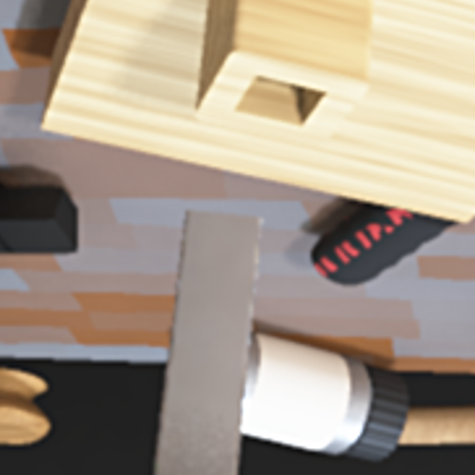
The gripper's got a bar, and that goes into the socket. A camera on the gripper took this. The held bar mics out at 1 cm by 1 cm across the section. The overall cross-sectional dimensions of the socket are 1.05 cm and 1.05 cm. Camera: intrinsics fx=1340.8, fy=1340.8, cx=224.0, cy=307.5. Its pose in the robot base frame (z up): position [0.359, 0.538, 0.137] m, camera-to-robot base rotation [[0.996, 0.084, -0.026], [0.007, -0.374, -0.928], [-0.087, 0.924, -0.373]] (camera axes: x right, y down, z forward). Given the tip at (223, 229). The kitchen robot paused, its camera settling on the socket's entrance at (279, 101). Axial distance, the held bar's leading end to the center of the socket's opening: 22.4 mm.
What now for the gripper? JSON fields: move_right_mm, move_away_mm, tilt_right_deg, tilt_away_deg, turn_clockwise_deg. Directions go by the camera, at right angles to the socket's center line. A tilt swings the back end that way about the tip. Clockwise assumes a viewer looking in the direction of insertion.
{"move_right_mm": 6.1, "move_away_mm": 3.5, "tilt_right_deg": 1, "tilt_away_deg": 0, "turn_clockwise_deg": 16}
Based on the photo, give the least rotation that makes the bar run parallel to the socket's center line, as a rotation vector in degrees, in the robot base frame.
[0, 1, 0]
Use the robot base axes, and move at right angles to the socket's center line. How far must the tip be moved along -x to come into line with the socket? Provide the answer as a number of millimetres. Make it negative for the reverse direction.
-6.1
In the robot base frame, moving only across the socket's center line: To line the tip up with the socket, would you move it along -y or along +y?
-y
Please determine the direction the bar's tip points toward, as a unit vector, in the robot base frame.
[0.01, 0.00, -1.00]
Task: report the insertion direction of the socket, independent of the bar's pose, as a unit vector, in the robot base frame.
[0.00, 0.00, -1.00]
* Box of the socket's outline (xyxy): [233, 74, 327, 126]
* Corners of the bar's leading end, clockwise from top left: (185, 209), (262, 217), (259, 248), (186, 242)
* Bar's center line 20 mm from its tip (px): (207, 371)
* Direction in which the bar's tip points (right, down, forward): [0.10, -0.92, 0.37]
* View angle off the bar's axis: 65°
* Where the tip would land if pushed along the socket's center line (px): (237, 84)
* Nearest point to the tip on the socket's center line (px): (267, 244)
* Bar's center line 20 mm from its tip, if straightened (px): (209, 371)
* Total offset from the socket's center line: 7.0 mm
